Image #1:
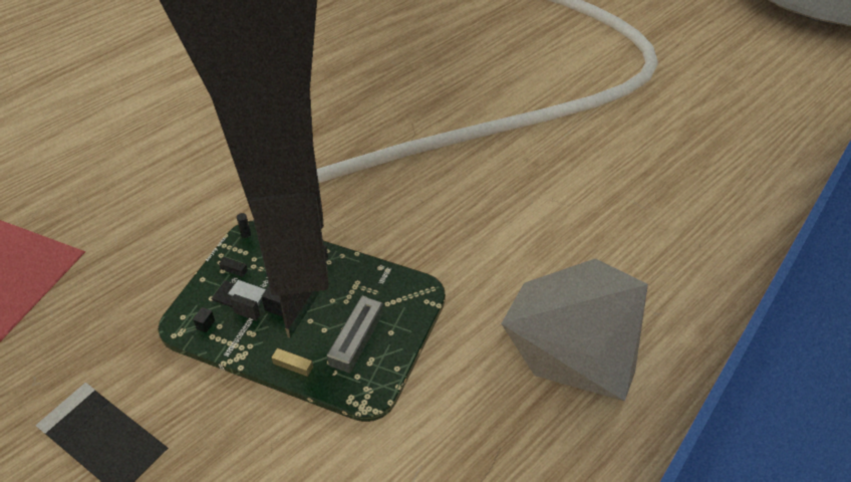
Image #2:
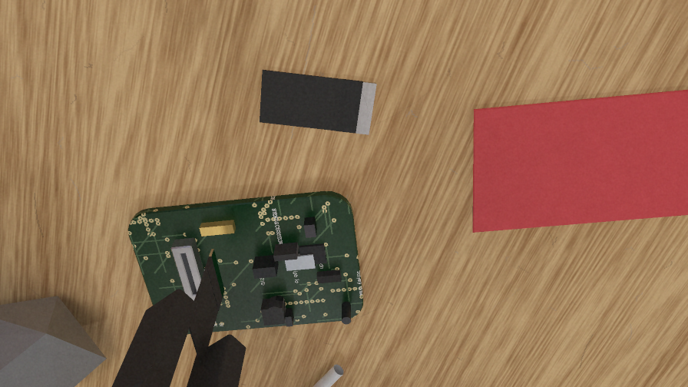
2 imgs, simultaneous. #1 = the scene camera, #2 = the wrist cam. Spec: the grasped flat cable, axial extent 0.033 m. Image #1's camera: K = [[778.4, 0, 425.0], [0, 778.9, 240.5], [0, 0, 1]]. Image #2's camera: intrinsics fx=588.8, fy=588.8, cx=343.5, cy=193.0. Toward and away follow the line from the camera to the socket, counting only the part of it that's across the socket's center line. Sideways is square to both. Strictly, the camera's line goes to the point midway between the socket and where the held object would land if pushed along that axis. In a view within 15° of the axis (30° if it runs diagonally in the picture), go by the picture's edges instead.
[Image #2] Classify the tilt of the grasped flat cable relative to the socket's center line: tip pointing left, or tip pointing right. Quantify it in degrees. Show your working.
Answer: Tip at (218, 270)
30 mm back along its center line: (197, 336)
If it were straight, that would be at (197, 336)
The difference has a component of 0.0 px left
At about 3.76 px/mm, that's 0.0 / 3.76 = 0.0 mm
Its back end leans asin(0.0 / 30) = 0° that way
Answer: 0°

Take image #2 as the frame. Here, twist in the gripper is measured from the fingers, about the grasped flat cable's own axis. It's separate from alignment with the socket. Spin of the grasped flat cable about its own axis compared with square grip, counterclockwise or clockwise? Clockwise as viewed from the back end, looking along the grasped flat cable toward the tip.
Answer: clockwise

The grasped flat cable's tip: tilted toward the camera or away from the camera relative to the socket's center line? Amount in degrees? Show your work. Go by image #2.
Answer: If it were straight, the grasped flat cable would be seen about 38° from end-on
It's seen about 38° from end-on
Its back end leans 38 - 38 = 0°
Answer: 0°

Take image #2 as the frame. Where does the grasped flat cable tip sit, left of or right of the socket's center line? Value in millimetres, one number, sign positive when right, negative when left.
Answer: +8.3

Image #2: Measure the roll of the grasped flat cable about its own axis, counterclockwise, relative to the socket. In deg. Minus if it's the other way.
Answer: 0

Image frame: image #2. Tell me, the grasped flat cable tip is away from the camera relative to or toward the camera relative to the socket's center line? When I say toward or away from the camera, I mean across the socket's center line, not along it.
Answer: toward

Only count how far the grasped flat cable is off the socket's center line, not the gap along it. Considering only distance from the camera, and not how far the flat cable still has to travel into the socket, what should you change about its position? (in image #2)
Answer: Move it farther from the camera
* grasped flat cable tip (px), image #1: (303, 315)
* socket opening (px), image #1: (355, 327)
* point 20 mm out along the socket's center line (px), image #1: (350, 283)
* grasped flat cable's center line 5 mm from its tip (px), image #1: (301, 303)
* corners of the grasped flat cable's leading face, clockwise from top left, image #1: (316, 292), (318, 293), (290, 338), (287, 337)
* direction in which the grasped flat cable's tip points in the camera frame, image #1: [0.00, 0.67, 0.75]
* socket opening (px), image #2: (188, 275)
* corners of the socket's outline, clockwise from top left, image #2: (180, 254), (184, 253), (197, 294), (192, 295)
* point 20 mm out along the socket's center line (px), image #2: (173, 315)
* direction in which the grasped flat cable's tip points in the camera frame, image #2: [0.00, -0.49, 0.87]
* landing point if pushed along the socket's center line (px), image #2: (222, 257)
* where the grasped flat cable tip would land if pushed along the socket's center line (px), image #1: (306, 329)
